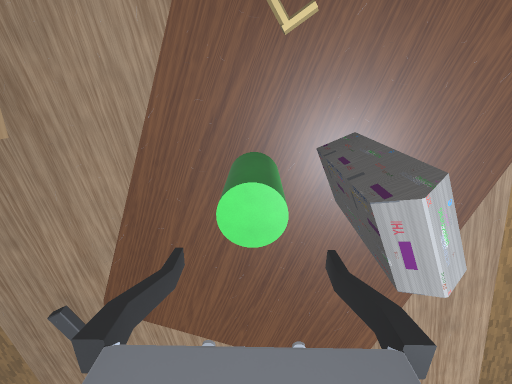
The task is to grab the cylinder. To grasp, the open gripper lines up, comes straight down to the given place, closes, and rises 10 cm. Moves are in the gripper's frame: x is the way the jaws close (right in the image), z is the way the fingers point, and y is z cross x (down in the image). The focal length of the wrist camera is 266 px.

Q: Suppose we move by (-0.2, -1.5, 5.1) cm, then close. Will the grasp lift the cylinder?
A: Yes

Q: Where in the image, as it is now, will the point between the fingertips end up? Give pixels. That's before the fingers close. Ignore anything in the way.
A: (253, 205)

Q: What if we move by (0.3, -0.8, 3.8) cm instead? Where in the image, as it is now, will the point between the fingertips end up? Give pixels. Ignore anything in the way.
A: (259, 221)

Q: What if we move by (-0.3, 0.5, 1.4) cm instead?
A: (251, 251)

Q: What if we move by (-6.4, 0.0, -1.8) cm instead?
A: (150, 273)

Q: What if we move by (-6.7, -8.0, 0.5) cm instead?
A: (141, 133)

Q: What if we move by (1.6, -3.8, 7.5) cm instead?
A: (274, 171)

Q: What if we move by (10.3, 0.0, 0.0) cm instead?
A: (409, 260)

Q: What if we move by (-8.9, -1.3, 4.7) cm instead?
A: (147, 208)

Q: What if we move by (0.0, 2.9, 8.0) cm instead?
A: (255, 234)
